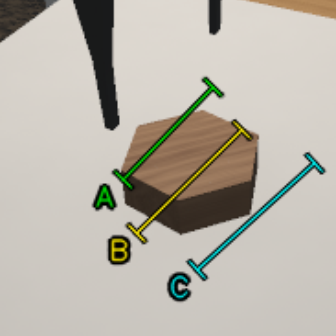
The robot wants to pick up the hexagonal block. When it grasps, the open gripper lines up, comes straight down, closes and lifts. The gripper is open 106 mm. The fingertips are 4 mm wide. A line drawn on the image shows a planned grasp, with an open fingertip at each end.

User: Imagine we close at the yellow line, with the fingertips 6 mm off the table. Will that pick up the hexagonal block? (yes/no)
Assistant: yes
